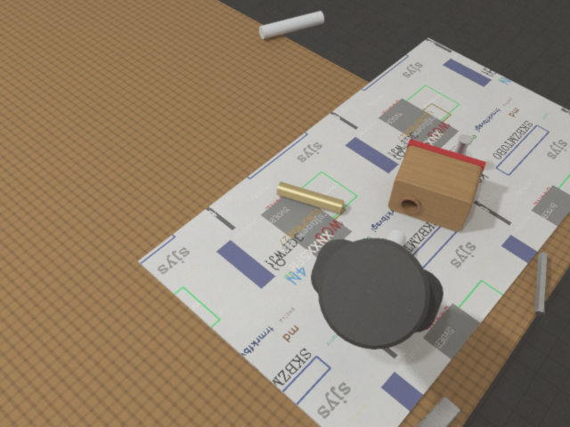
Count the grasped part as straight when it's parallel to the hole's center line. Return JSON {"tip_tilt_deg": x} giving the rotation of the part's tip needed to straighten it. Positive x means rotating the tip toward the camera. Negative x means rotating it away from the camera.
{"tip_tilt_deg": 7}

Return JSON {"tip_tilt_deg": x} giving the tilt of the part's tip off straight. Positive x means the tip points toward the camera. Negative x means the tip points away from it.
{"tip_tilt_deg": -7}
